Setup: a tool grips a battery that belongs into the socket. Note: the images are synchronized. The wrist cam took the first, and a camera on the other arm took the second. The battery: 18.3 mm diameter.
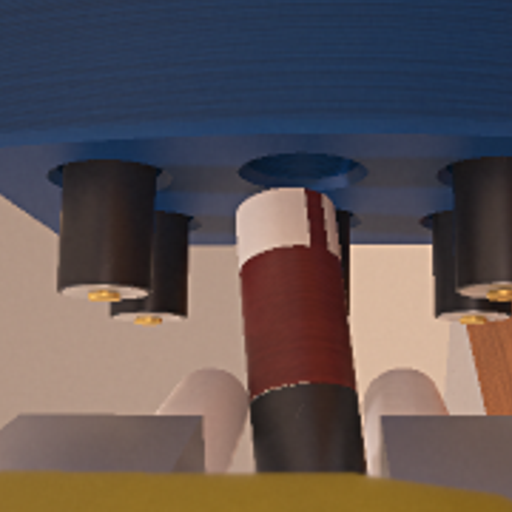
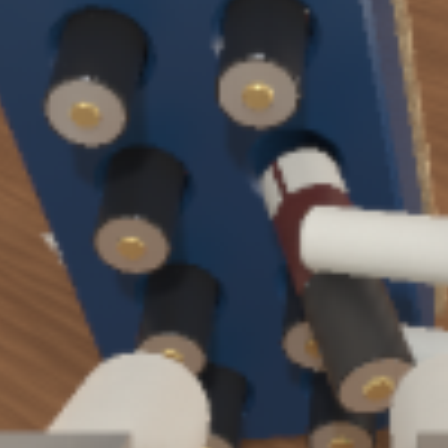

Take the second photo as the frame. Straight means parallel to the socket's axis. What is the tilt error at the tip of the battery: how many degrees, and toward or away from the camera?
2.2° toward the camera
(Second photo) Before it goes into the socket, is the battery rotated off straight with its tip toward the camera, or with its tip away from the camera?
It's rotated with its tip toward the camera.
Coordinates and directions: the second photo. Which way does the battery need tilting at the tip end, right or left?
Right
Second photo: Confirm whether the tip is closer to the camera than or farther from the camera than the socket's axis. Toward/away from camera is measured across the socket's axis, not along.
closer
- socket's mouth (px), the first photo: [303, 173]
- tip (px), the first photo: [285, 212]
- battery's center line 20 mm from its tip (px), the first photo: [294, 310]
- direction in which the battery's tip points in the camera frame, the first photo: [-0.11, -0.94, 0.32]
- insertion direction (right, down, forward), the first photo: [0.00, -1.00, 0.03]
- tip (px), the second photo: [299, 179]
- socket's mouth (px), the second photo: [295, 169]
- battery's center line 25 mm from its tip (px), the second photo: [327, 253]
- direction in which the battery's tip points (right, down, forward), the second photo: [-0.27, -0.75, 0.60]
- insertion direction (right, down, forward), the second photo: [0.03, -0.73, 0.68]
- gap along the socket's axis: 8 mm
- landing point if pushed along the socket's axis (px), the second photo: [301, 157]
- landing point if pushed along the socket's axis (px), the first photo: [285, 170]
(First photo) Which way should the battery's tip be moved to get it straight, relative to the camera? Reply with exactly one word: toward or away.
toward
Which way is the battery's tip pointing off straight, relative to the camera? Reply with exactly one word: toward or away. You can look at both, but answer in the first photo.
away
